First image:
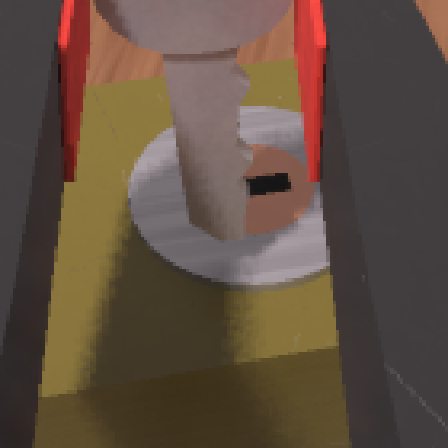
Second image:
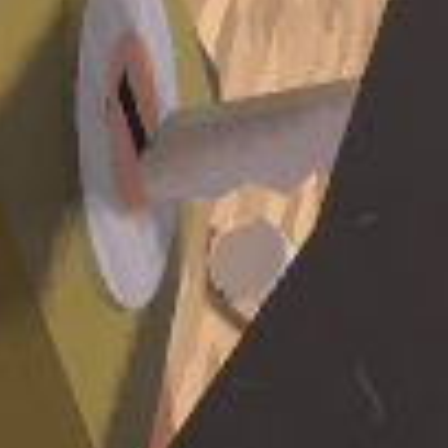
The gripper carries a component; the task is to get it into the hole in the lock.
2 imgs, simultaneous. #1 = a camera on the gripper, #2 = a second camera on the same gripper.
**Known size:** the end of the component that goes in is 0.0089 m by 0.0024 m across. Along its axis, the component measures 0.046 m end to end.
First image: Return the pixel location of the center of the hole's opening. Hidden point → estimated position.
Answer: (250, 187)

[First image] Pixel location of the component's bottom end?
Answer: (232, 232)

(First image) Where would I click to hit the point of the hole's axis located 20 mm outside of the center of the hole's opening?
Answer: (248, 49)

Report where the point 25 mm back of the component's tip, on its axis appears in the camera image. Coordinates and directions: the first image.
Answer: (204, 43)

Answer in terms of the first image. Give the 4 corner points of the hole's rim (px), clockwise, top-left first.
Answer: (208, 184), (286, 172), (293, 190), (213, 202)

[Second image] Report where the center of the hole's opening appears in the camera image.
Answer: (133, 120)

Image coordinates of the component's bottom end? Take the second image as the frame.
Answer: (145, 175)

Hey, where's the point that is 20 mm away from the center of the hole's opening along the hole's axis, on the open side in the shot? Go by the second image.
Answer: (377, 99)

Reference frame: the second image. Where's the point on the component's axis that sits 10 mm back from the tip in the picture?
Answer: (275, 152)

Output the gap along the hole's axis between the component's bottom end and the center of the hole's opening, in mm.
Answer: 3.7 mm

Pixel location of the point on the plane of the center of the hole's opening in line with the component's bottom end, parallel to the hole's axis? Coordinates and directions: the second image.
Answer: (97, 180)

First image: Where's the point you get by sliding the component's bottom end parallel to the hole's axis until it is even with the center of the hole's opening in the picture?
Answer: (232, 257)

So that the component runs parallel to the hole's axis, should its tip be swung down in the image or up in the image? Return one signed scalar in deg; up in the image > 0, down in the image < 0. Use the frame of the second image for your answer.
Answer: 5

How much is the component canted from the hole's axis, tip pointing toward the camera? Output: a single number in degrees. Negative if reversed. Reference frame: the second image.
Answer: -2

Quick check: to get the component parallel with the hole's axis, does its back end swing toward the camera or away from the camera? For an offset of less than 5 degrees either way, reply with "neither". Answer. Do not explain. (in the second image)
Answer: neither

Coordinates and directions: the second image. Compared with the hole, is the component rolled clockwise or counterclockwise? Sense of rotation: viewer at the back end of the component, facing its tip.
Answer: clockwise

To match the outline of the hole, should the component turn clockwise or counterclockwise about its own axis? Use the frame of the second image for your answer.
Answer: counterclockwise

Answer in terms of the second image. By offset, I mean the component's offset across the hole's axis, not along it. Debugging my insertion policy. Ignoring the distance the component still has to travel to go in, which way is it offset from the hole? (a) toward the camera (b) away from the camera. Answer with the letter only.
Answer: a

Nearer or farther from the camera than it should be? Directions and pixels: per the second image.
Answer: nearer

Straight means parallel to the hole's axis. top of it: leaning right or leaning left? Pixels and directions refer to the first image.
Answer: left

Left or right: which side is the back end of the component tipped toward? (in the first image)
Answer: Left

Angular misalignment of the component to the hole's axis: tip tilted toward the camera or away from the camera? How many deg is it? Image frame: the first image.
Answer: toward, 1 degree

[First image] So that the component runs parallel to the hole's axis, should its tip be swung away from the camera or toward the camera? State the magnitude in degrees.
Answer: away, 1 degree
